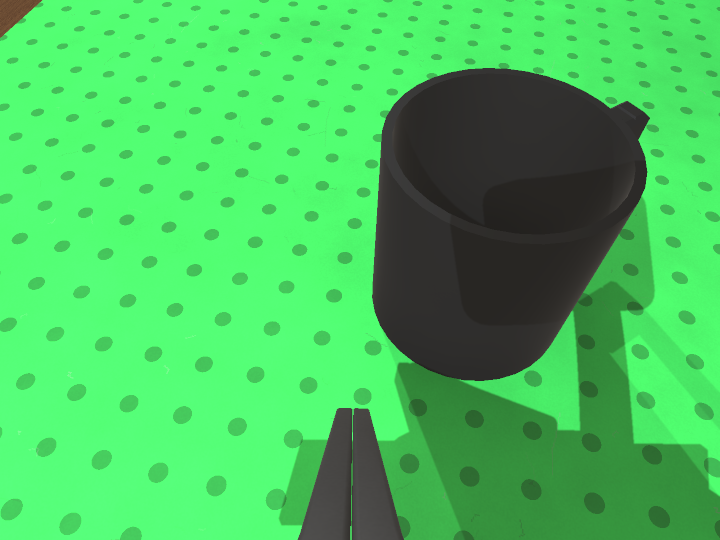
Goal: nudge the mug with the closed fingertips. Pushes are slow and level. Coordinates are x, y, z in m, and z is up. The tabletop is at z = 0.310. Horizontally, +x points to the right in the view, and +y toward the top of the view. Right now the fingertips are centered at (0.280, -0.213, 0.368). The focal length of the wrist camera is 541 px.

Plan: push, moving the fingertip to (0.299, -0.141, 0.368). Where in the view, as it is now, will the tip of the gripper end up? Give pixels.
(409, 221)

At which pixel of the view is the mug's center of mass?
(492, 237)

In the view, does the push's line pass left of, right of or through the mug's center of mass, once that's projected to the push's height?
Left of it

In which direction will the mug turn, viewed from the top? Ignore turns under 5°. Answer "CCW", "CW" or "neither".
CW

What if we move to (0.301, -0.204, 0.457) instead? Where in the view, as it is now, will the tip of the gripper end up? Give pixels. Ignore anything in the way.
(496, 143)

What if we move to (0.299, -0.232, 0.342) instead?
(417, 515)

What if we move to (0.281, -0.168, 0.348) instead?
(357, 317)

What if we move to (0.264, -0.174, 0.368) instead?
(303, 299)

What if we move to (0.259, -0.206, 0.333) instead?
(289, 437)
